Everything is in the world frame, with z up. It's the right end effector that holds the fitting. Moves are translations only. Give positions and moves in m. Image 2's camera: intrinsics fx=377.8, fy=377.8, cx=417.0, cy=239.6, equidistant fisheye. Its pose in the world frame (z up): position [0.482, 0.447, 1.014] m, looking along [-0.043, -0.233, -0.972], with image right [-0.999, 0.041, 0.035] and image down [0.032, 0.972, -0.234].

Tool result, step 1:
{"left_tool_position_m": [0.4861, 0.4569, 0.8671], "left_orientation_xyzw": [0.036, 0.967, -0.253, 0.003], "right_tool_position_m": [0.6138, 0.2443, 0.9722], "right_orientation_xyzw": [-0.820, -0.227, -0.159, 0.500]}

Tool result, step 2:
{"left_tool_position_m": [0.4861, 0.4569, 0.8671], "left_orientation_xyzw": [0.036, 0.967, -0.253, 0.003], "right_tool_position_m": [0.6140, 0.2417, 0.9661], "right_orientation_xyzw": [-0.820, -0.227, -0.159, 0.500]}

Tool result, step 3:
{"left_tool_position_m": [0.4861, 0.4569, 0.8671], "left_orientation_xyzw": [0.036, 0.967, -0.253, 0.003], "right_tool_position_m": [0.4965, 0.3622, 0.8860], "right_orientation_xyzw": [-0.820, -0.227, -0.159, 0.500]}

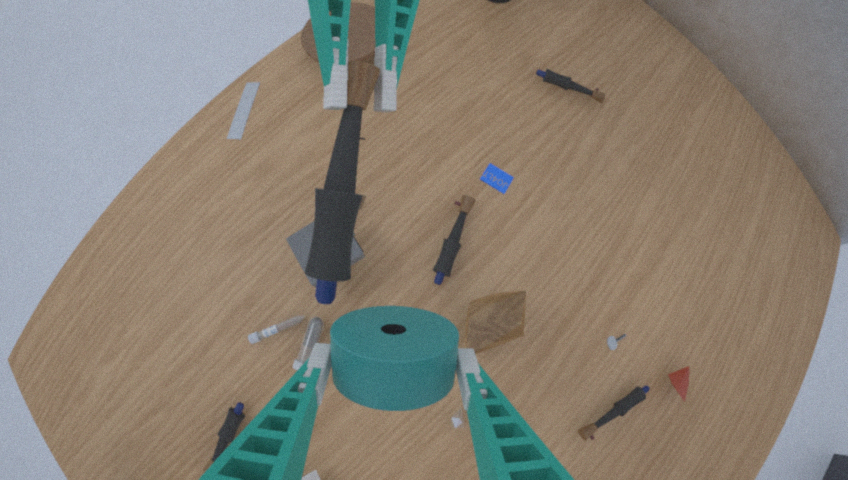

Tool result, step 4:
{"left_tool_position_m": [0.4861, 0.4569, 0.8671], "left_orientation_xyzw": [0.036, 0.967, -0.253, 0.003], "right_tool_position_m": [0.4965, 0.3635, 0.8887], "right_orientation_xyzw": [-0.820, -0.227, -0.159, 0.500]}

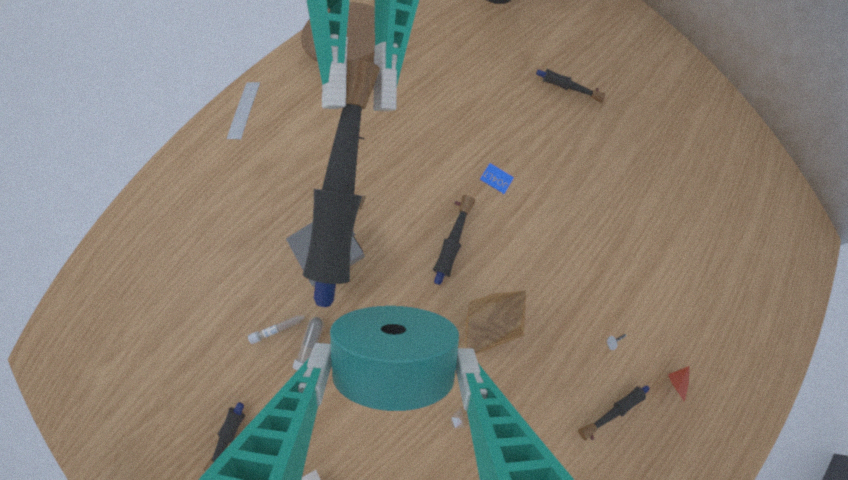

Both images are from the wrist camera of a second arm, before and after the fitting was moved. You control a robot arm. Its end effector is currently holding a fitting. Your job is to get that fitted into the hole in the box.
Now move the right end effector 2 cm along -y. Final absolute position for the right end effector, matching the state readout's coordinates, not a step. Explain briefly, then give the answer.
Now at [0.4965, 0.3635, 0.8887]
Move by [0.0000, -0.0200, 0.0000]
x: 0.4965 + 0.0000 = 0.4965
y: 0.3635 - 0.0200 = 0.3435
z: 0.8887 + 0.0000 = 0.8887
Answer: [0.4965, 0.3435, 0.8887]

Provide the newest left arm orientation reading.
[0.036, 0.967, -0.253, 0.003]

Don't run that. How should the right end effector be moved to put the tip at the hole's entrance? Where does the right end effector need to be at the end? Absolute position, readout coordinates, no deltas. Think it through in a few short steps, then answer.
Now at [0.4965, 0.3635, 0.8887]
Move by [-0.0288, 0.0105, 0.0131]
x: 0.4965 - 0.0288 = 0.4677
y: 0.3635 + 0.0105 = 0.3740
z: 0.8887 + 0.0131 = 0.9018
Answer: [0.4677, 0.3740, 0.9018]
